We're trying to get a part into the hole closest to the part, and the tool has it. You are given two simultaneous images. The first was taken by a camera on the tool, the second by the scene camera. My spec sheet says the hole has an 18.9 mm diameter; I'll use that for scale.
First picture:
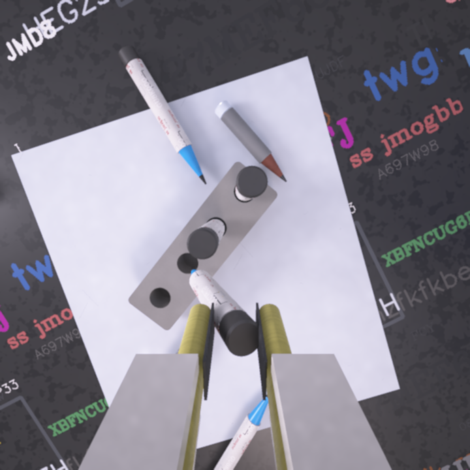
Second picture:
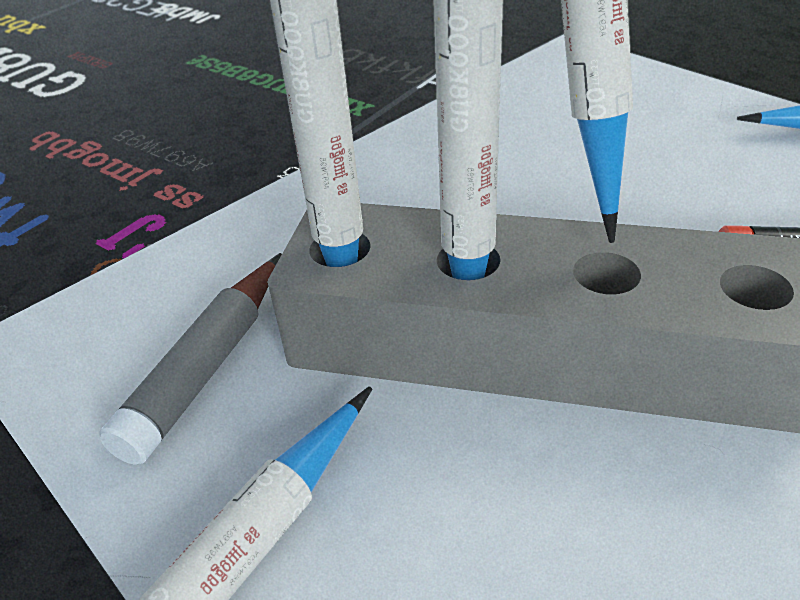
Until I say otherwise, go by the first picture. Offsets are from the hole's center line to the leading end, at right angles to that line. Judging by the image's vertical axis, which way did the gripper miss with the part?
Down
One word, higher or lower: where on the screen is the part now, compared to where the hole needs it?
lower
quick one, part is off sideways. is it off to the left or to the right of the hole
to the right
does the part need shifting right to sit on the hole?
no
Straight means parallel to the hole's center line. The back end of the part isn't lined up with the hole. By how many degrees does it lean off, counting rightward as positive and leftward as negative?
+17°
